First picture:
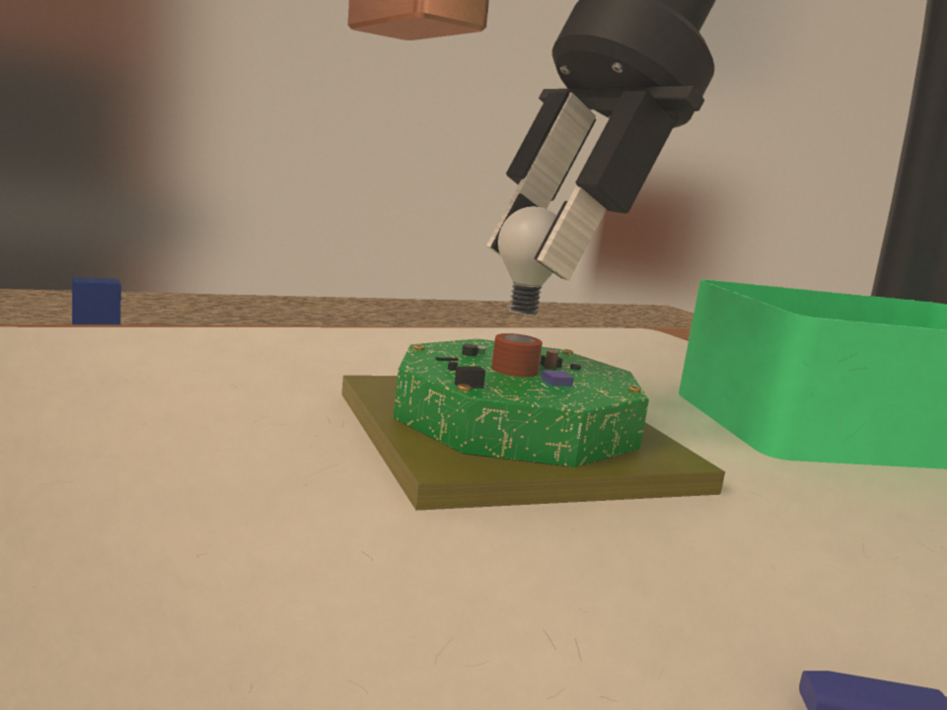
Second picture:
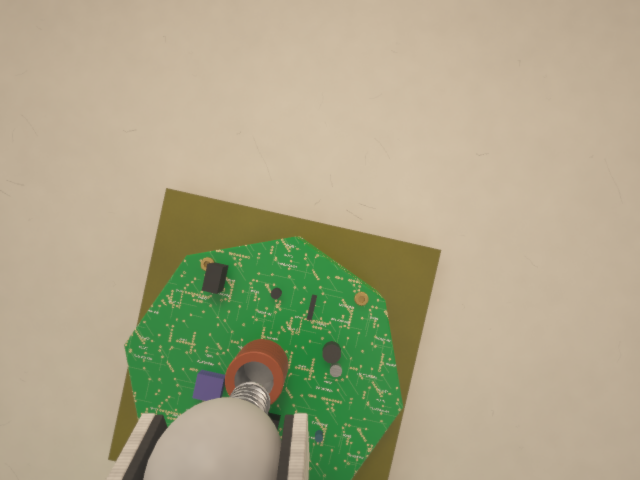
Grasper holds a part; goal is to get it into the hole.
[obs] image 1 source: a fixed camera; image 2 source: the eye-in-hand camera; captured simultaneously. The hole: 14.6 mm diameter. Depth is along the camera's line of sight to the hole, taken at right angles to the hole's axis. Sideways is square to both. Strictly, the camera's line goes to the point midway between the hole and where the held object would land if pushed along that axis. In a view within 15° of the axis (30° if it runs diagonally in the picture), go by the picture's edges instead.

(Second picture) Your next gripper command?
Shift the part 2.0 mm left and 0.7 mm toward the camera. Then slide it straight in.
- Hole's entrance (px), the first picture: (518, 338)
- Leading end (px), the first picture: (523, 313)
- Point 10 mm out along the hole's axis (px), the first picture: (521, 317)
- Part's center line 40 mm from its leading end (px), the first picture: (535, 224)
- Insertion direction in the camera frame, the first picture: [-0.12, 0.96, 0.24]
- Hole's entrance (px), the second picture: (253, 381)
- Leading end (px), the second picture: (250, 401)
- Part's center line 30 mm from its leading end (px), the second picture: (221, 464)
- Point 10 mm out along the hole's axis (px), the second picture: (247, 394)
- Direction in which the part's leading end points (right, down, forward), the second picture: [0.00, -0.03, 1.00]
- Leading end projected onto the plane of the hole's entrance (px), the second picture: (258, 385)
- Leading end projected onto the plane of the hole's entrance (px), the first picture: (519, 337)
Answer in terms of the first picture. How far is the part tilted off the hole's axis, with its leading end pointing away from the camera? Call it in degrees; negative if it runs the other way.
-0.3
